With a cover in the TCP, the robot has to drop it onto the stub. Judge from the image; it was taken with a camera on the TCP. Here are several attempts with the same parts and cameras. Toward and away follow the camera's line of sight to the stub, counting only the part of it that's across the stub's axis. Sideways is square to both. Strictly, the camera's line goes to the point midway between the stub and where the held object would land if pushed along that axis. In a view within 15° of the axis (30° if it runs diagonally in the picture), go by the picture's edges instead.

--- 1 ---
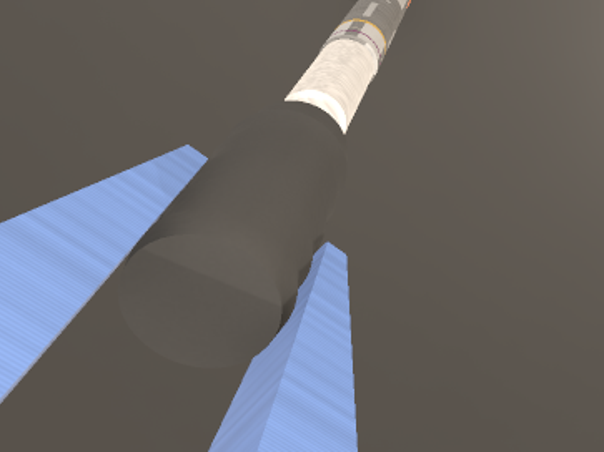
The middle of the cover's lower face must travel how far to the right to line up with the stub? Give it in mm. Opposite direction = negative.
0.0
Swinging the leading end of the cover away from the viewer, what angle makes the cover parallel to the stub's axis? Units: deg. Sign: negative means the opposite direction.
0

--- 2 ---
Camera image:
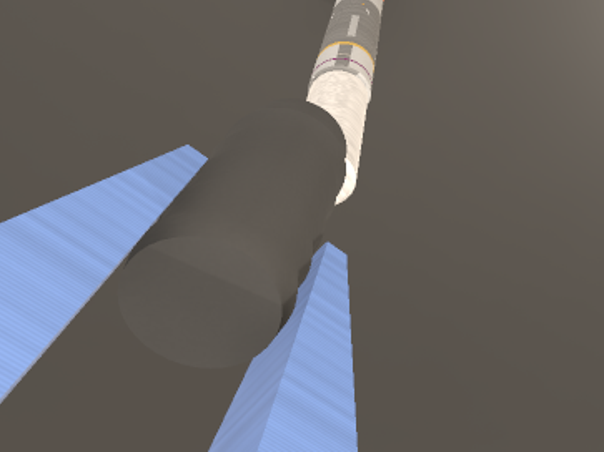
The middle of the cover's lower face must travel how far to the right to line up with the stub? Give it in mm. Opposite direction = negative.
+7.5
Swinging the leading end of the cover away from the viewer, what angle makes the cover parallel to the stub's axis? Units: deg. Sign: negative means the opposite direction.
-3

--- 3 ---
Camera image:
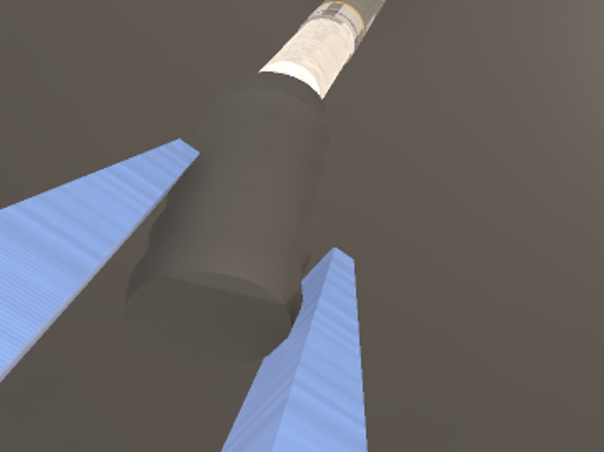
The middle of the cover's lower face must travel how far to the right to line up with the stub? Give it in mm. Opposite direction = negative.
-3.7
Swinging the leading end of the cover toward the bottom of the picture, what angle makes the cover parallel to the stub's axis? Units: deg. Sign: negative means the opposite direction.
+16

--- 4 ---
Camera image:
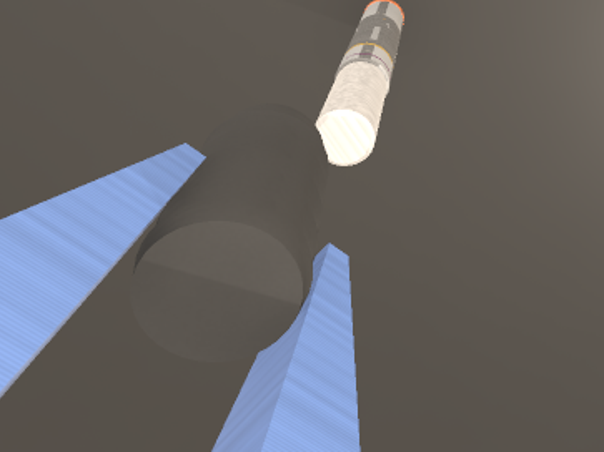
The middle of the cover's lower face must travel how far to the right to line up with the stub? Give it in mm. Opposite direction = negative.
+15.1
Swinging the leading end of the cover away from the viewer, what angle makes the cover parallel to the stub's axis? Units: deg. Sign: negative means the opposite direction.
-4

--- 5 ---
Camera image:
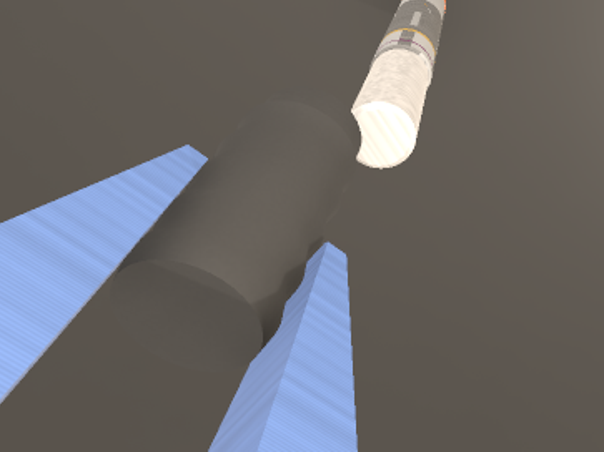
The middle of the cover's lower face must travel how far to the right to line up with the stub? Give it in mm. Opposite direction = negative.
+14.7
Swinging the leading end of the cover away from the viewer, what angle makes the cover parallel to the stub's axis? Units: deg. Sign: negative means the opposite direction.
+13

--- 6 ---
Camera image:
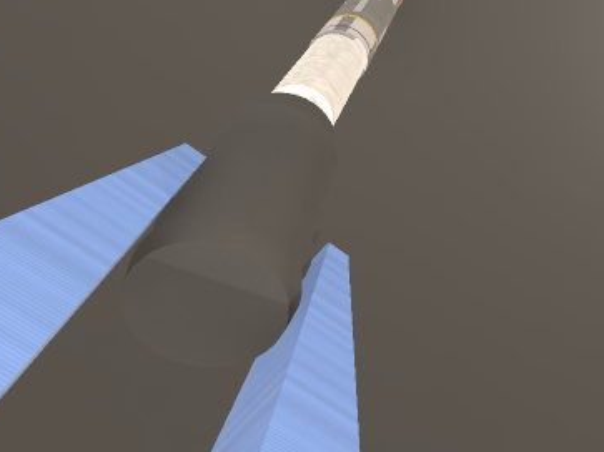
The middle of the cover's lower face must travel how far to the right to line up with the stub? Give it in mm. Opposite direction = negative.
0.0
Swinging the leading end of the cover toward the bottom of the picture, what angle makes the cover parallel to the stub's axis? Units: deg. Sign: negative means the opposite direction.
+3

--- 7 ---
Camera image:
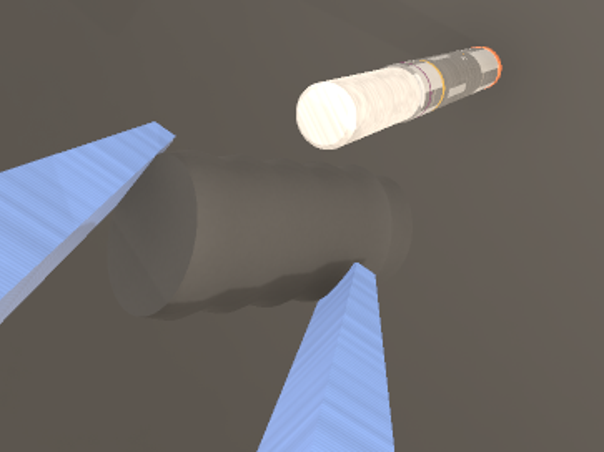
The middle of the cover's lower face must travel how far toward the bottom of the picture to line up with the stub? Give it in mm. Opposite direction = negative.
-28.7
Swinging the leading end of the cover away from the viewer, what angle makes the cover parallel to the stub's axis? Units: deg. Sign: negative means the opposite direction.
+9

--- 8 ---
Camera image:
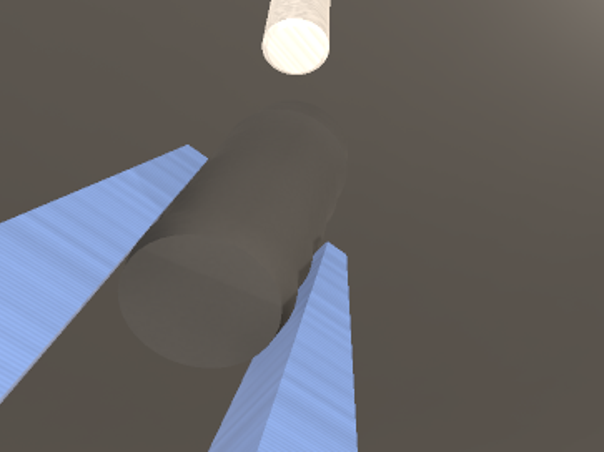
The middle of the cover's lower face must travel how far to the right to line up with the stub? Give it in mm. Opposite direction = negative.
-2.3
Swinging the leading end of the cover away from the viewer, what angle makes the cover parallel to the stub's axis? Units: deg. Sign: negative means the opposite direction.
-8
